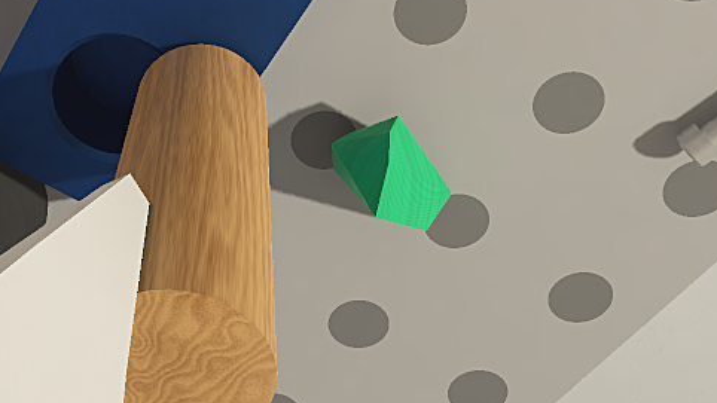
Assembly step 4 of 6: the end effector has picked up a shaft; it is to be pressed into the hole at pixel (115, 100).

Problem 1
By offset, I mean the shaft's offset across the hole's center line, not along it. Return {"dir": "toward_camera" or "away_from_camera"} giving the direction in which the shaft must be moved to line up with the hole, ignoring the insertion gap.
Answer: {"dir": "away_from_camera"}
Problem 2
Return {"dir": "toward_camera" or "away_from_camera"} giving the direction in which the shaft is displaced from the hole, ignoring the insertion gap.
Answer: {"dir": "toward_camera"}
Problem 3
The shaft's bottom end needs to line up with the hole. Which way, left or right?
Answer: Left
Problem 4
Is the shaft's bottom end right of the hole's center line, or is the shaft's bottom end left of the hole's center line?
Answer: Right
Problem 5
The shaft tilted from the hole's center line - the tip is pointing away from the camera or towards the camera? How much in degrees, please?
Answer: Away, 0.7°
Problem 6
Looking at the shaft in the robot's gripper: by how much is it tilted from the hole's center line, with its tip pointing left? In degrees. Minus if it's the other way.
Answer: 1.3
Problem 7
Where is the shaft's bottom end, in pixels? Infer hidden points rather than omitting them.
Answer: [201, 103]
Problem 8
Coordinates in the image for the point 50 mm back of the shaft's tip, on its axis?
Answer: [186, 238]
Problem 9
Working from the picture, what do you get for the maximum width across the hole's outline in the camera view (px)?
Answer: 132 px
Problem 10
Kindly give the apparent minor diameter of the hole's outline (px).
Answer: 115 px
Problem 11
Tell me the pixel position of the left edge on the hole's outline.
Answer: [51, 83]
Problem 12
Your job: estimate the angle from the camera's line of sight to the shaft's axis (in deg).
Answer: 27.0°
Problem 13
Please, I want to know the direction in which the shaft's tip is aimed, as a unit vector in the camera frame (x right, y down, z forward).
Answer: [0.04, -0.39, 0.92]
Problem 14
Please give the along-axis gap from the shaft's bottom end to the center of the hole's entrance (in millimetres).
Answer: 2 mm
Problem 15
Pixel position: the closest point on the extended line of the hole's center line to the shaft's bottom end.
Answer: [114, 104]
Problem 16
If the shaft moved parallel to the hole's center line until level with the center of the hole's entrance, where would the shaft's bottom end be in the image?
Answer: [202, 99]
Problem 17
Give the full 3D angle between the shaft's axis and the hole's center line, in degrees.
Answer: 1.5°
